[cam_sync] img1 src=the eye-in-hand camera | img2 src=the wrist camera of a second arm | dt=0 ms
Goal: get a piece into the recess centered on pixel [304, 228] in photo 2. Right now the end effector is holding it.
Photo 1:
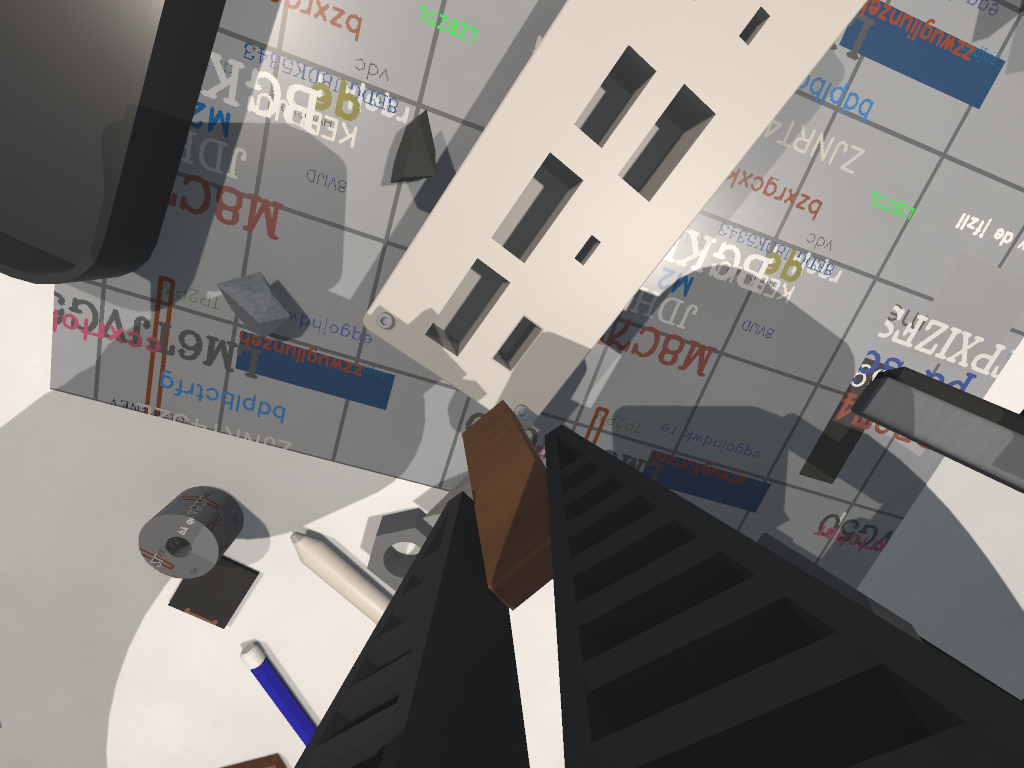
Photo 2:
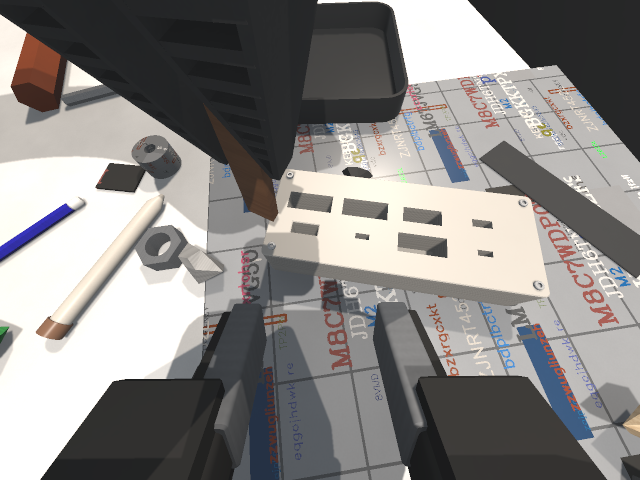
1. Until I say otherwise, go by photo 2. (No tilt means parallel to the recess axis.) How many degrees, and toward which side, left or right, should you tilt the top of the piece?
5 degrees, left
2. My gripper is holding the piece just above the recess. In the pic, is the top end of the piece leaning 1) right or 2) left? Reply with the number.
1
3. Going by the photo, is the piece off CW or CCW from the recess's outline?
It's off 15° CW.
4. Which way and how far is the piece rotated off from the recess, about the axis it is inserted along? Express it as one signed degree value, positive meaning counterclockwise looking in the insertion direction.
-15°
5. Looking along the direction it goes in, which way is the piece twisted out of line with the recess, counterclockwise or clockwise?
It's twisted 15° clockwise out of line.
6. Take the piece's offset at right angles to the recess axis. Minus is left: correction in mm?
18.1 mm
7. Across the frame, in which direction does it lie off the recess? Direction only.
left
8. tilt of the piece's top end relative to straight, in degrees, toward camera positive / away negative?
+4°
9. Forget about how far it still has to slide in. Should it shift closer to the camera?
Yes
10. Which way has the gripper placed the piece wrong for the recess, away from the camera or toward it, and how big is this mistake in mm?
Away from the camera, 6.9 mm.
